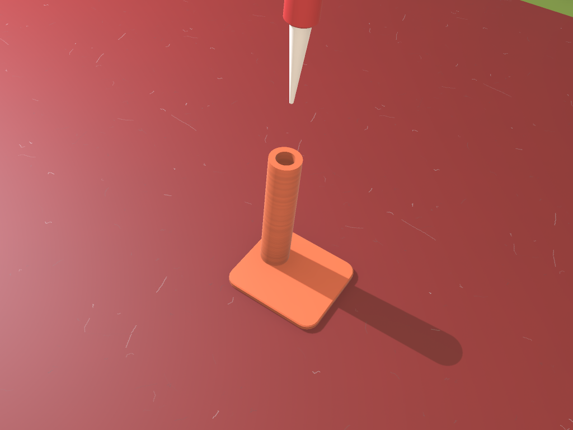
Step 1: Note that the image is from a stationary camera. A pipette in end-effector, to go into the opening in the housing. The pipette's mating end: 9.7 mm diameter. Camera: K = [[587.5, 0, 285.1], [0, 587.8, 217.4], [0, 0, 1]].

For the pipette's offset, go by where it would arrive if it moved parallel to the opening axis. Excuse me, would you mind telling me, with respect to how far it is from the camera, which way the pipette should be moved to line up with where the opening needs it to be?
Farther from the camera
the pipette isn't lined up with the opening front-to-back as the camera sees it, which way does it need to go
back, away from the camera
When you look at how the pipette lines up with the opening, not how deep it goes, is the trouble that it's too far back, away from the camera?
No
